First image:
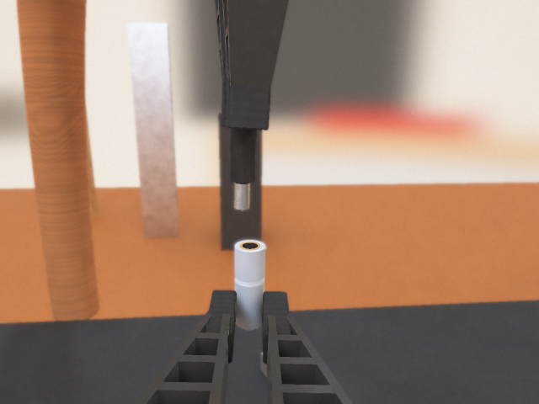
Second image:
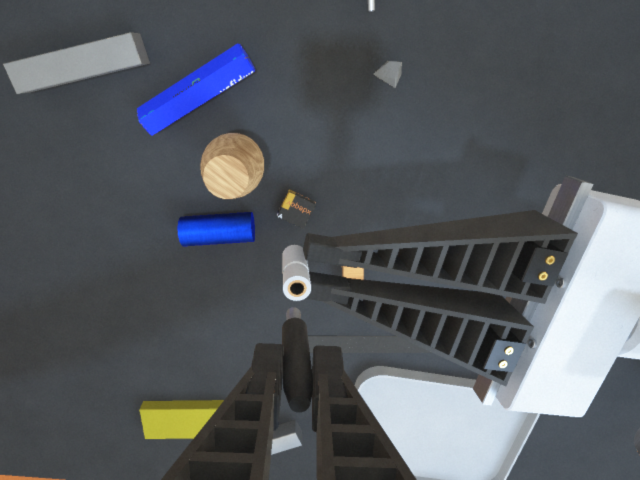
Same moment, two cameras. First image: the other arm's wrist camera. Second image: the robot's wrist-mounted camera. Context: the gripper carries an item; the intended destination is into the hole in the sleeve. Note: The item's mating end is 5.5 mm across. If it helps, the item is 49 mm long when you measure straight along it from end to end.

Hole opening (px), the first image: (250, 245)
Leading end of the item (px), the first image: (241, 209)
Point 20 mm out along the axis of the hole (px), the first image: (250, 193)
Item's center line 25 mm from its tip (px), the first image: (243, 140)
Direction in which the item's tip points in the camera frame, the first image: [-0.04, 0.95, 0.30]
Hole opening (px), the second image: (297, 288)
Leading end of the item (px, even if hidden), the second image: (293, 312)
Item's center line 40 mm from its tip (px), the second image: (298, 382)
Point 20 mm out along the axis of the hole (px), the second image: (299, 315)
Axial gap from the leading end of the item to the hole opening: 13.6 mm
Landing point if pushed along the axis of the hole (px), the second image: (292, 294)
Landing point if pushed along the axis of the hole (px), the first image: (241, 244)

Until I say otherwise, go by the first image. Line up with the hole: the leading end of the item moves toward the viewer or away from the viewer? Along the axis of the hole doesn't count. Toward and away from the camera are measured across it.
Toward

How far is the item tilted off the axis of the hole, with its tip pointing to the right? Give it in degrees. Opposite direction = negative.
-1

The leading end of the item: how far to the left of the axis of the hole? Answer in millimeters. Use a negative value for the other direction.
3.2

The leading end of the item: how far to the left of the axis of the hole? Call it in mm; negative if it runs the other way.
3.2

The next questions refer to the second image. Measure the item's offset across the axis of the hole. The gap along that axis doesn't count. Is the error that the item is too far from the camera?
Yes
